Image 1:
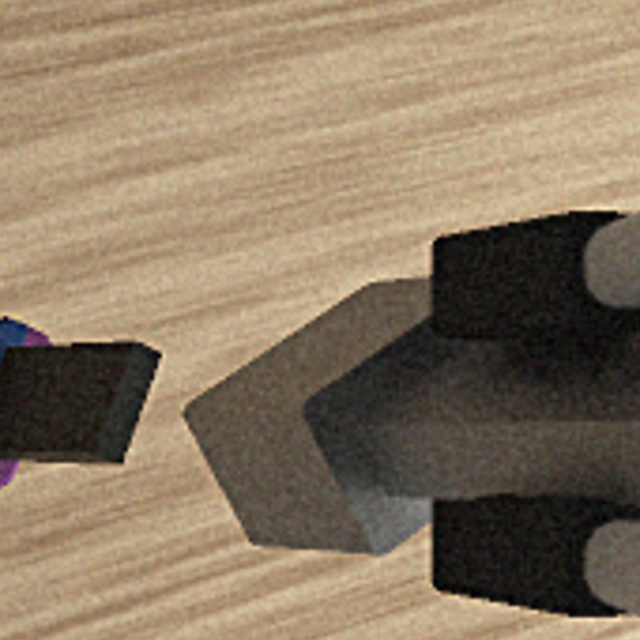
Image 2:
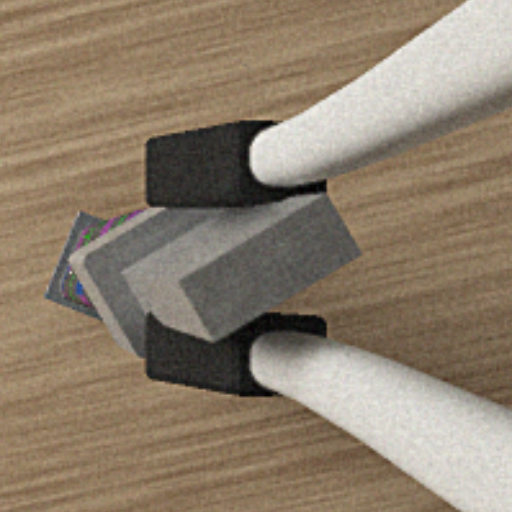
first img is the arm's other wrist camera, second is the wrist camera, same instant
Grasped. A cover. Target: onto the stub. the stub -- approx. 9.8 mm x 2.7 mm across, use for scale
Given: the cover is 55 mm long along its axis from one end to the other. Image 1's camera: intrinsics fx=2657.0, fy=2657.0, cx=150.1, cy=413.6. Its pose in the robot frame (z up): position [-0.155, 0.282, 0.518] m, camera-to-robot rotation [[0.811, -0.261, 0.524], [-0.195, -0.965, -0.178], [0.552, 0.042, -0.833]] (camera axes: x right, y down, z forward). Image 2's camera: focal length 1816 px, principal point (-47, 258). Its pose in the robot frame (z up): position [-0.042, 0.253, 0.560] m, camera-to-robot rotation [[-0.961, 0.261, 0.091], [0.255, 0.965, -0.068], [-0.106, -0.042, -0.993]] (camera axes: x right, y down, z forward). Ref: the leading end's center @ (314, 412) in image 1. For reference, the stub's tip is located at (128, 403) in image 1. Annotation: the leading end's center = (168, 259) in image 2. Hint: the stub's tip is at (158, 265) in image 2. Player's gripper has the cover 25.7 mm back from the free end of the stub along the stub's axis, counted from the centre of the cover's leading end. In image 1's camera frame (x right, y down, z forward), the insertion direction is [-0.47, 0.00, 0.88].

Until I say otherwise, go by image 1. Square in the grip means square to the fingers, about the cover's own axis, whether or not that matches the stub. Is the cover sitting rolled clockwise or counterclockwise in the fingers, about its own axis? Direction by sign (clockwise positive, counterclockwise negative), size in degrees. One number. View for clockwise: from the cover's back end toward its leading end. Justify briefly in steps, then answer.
Across its leading end, its midline runs from (277, 342) to (350, 482)
Square in the fingers, that would run from (313, 331) to (314, 494)
So it's rolled about 31° counterclockwise
So: -31
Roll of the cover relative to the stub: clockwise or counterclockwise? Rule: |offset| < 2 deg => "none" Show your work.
Across its leading end, its midline runs from (277, 342) to (350, 482)
Matched to the stub, that would run from (247, 381) to (379, 442)
So it's rolled about 37° clockwise
So: Clockwise
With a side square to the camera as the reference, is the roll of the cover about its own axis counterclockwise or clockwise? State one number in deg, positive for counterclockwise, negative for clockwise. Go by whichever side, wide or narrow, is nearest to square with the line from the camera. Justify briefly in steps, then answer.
Across its leading end, its midline runs from (277, 342) to (350, 482)
Square to the camera, that would run from (312, 331) to (316, 494)
So it's rolled about 29° counterclockwise
So: 29
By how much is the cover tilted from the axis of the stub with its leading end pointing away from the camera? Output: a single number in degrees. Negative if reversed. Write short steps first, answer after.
If it were straight, the cover would be seen about 31° from end-on
It's seen about 30° from end-on
Its back end leans 31 - 30 = 1° closer to the camera, so its leading end points farther from the camera
So: 1
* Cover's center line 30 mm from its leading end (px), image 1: (557, 407)
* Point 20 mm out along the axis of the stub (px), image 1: (254, 403)
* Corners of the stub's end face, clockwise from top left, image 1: (135, 340), (162, 353), (122, 466), (94, 453)
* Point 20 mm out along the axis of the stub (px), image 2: (178, 265)
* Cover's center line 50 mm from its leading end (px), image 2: (257, 266)
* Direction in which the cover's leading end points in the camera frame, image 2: [-0.02, -0.01, 1.00]
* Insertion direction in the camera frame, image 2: [0.01, 0.00, 1.00]
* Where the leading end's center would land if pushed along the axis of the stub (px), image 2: (145, 260)
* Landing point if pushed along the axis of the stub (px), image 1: (146, 411)
